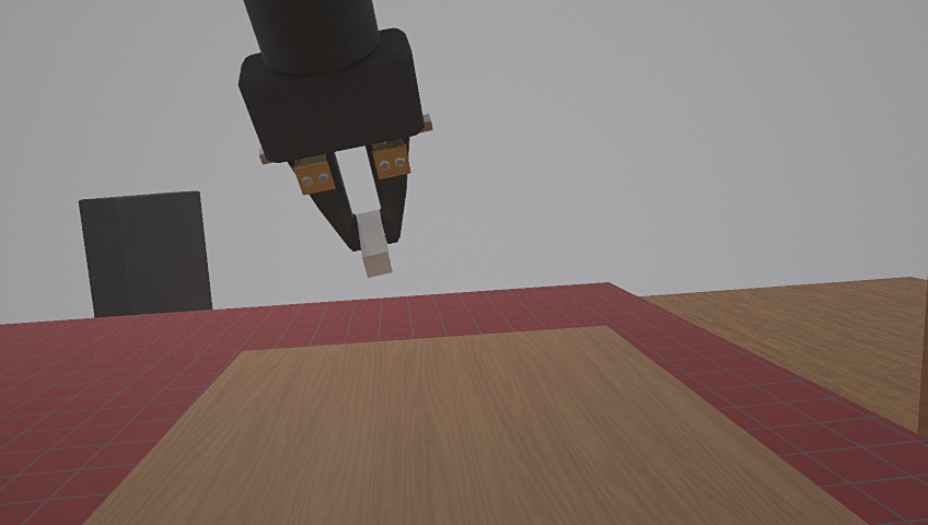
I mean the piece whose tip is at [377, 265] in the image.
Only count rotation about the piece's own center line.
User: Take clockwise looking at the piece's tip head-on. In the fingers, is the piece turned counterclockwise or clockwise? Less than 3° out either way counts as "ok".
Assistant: ok
